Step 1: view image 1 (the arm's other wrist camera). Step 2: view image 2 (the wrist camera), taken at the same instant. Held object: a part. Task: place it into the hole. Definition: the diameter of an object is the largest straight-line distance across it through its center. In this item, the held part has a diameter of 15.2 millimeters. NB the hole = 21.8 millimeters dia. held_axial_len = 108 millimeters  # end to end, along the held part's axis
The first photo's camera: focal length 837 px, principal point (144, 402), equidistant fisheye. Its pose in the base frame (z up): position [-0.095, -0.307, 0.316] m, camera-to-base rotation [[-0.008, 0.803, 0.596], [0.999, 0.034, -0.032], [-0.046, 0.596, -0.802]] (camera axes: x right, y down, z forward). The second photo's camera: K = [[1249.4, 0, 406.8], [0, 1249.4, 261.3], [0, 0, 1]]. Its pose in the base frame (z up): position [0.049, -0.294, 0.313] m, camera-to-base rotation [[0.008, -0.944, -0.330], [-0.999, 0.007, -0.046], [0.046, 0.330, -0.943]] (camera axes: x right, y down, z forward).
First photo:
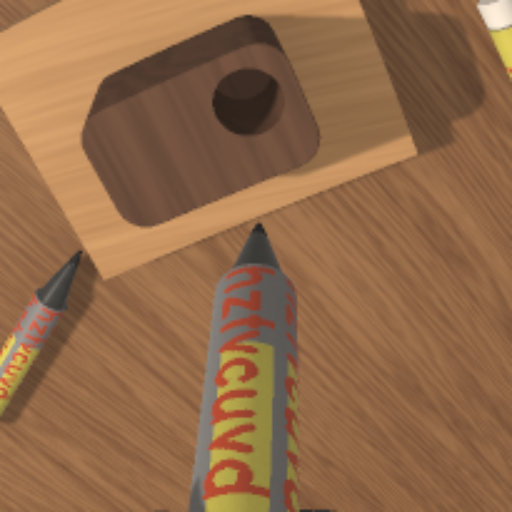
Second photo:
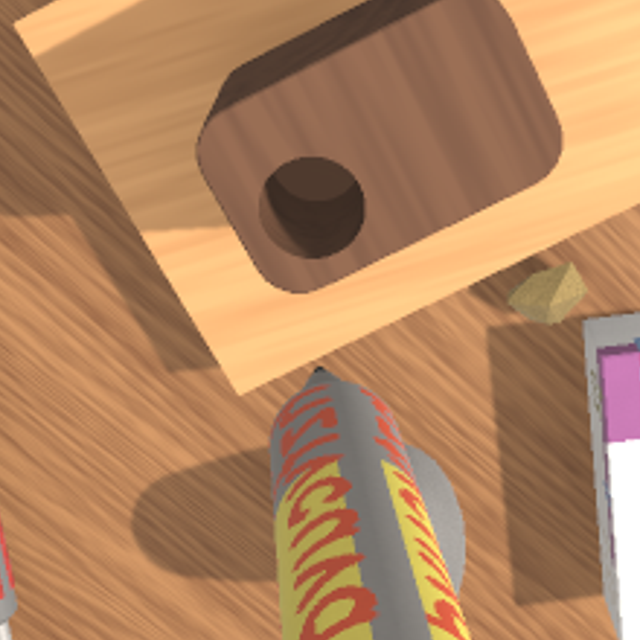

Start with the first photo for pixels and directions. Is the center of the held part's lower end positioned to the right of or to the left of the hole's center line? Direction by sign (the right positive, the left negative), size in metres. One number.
-0.0039
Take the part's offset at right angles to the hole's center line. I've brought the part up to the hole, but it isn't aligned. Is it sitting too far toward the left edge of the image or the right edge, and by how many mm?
The left edge, 3.9 mm
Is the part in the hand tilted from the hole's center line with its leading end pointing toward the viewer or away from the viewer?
Toward
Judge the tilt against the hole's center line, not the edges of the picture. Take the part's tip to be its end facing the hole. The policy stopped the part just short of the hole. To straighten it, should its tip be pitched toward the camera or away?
Its tip should be pitched away from the camera.
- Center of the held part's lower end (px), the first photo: (258, 225)
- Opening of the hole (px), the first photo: (248, 102)
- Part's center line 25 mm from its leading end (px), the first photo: (256, 292)
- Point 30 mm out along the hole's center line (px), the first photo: (256, 132)
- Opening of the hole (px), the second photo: (312, 208)
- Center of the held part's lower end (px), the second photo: (319, 371)
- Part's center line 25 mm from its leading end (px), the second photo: (333, 437)
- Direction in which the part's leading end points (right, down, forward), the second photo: [-0.13, -0.23, 0.96]
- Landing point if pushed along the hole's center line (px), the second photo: (328, 196)
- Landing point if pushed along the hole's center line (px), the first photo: (237, 110)
